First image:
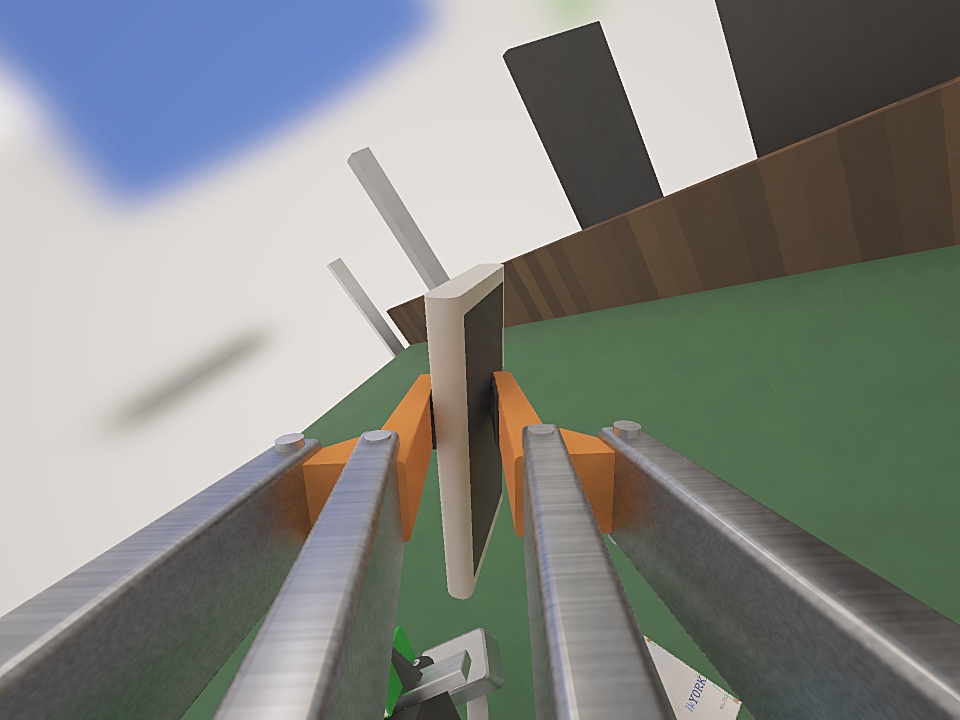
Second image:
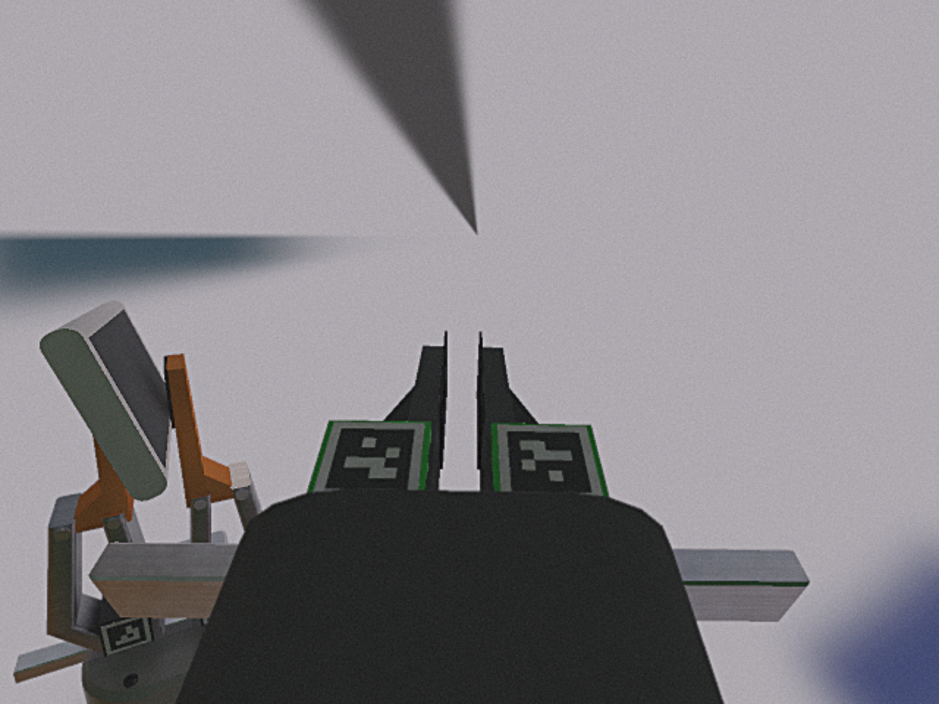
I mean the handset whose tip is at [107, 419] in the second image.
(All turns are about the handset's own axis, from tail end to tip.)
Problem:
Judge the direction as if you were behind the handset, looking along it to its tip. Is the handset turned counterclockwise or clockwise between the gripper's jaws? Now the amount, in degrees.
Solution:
18 degrees clockwise
